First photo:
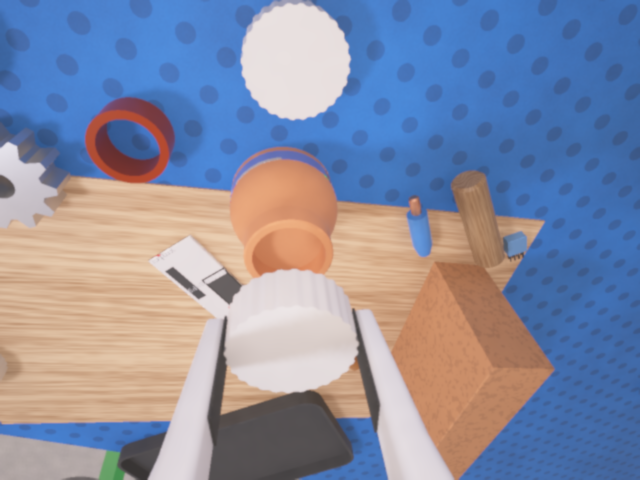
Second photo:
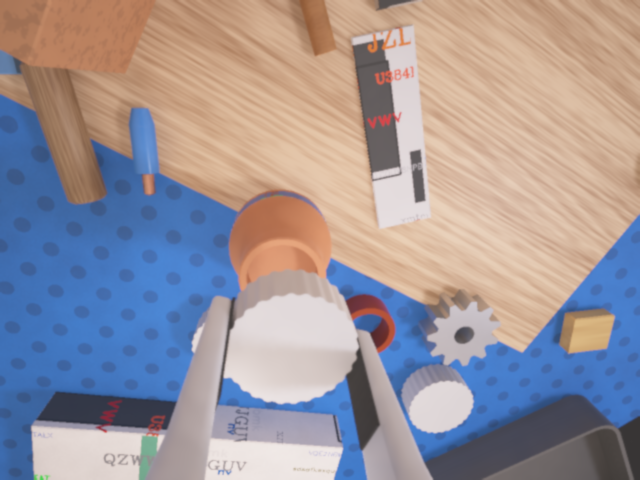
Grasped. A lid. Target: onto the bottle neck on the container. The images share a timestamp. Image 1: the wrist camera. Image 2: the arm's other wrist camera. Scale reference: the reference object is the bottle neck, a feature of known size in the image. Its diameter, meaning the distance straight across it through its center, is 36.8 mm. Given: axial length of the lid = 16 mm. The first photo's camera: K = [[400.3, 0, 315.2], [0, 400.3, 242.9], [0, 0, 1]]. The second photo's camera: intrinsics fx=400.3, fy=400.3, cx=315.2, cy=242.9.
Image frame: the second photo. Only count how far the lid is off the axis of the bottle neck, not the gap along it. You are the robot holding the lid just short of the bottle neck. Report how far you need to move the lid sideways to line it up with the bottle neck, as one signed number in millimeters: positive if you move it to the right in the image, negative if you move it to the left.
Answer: -1 mm
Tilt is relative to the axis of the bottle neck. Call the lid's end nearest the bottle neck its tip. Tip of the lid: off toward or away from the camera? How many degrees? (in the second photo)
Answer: Toward, 2°
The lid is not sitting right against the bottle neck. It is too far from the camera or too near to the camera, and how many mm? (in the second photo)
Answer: Too far from the camera, by 1 mm.
